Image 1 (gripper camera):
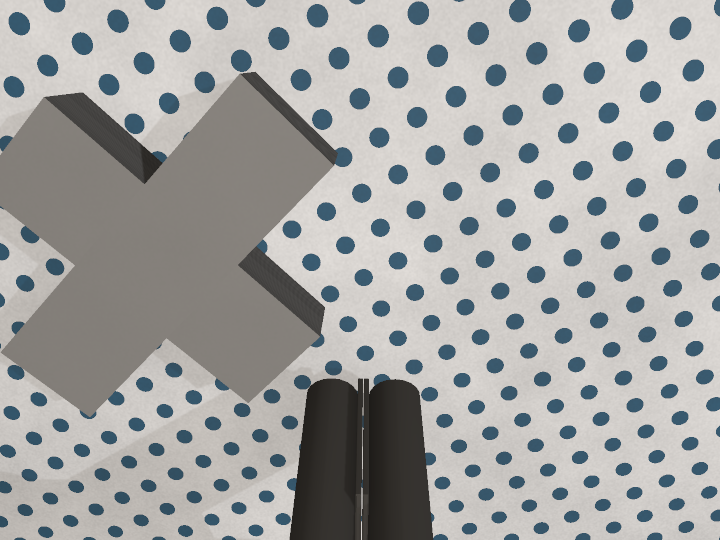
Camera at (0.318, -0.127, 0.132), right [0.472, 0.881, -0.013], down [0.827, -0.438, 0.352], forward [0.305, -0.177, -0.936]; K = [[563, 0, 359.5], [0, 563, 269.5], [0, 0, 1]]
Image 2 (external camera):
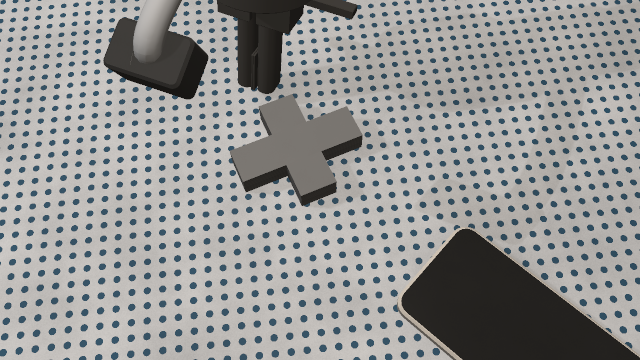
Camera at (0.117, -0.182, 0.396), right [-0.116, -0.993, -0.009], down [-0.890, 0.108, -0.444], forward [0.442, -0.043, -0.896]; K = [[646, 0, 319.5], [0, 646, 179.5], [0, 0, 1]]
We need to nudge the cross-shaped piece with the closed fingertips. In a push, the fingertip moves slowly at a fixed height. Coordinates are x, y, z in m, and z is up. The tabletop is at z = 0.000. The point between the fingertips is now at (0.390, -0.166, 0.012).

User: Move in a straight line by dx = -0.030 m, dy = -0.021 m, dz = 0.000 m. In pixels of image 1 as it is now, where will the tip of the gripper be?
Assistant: (228, 347)

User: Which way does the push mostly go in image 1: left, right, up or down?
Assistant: left

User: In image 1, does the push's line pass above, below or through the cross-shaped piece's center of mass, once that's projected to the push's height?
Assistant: Below it

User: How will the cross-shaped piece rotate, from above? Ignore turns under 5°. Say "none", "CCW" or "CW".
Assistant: CW
